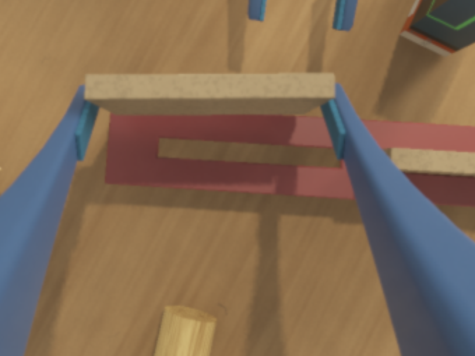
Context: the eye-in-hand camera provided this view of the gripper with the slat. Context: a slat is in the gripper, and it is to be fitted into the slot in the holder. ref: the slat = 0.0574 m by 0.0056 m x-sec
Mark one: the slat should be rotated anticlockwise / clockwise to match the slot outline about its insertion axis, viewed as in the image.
clockwise
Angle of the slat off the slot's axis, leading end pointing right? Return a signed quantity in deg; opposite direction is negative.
0
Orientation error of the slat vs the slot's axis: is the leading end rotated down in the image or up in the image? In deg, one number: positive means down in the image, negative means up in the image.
0
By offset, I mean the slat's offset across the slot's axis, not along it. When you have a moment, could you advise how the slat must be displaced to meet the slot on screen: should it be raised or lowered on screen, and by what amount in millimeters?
Lowered, 14.1 mm
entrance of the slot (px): (249, 152)
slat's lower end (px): (209, 105)
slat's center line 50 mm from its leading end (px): (209, 86)
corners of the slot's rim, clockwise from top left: (158, 137), (341, 148), (341, 168), (157, 156)
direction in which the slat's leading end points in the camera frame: [0.03, 0.14, 0.99]
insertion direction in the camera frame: [0.03, 0.14, 0.99]
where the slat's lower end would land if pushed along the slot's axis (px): (209, 108)
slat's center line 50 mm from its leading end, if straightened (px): (209, 85)
